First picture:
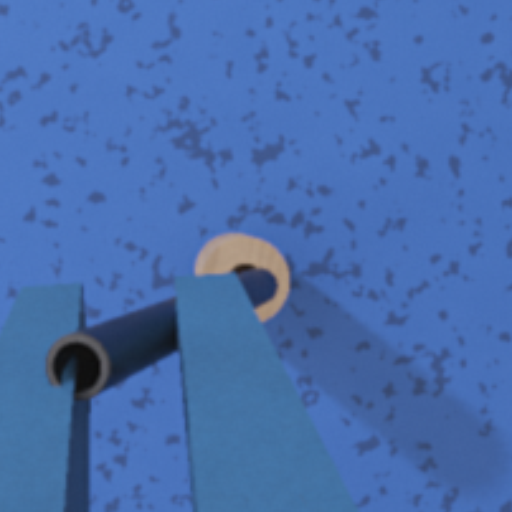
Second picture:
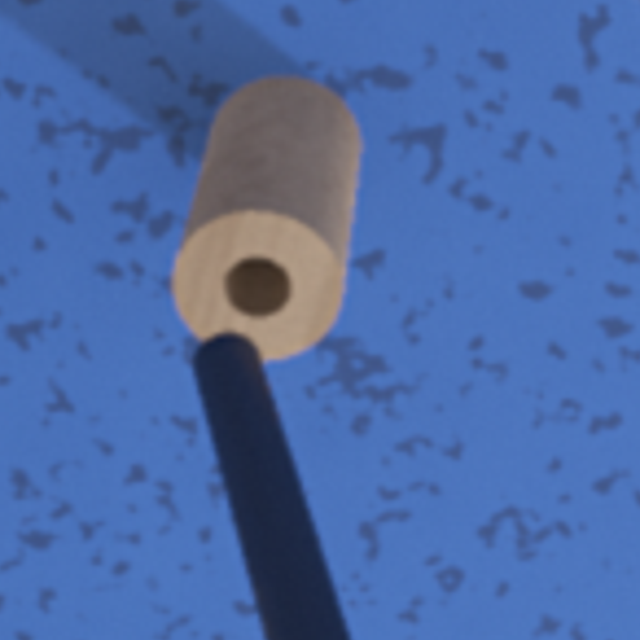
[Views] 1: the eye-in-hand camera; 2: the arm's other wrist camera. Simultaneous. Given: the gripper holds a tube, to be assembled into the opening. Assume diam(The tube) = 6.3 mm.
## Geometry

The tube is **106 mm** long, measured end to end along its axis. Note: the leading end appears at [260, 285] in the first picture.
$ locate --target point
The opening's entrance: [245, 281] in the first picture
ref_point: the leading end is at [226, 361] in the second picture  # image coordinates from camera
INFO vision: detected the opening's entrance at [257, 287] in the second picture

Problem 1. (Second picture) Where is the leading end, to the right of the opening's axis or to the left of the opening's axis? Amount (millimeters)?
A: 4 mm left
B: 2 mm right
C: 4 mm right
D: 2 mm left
D

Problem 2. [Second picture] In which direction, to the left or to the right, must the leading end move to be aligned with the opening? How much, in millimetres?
right, 2 mm
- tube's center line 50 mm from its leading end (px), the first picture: [201, 311]
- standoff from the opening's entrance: 15 mm
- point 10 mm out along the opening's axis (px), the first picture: [249, 284]
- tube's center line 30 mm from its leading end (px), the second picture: [280, 545]
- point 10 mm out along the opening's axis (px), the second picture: [247, 337]

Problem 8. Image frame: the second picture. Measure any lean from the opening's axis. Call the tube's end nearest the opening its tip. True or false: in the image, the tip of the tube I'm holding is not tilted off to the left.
False

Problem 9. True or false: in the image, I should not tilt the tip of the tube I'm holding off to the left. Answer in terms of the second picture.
True
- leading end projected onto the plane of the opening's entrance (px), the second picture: [241, 286]
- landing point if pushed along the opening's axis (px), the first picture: [253, 280]
